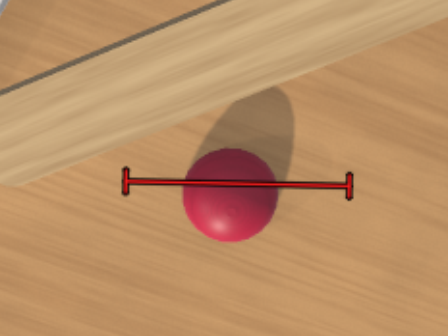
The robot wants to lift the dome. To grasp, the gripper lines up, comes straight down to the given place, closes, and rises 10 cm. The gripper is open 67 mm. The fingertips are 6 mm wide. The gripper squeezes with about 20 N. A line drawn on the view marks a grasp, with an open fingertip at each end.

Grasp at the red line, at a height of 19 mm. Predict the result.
The fingers miss it, and close on air.
